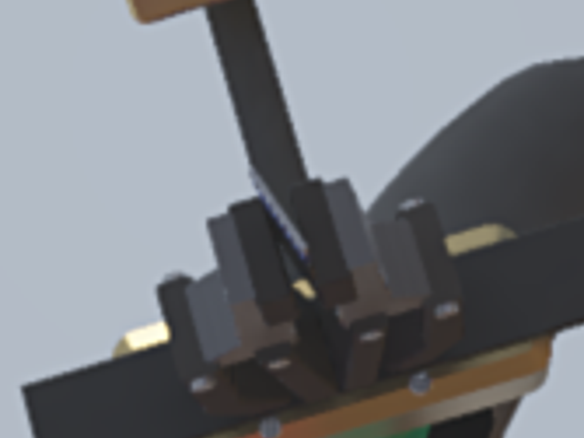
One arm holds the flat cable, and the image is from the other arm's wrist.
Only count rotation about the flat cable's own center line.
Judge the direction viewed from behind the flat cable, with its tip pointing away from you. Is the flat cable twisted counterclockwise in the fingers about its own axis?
No
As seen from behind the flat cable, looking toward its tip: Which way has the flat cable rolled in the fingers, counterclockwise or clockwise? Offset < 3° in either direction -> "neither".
Clockwise
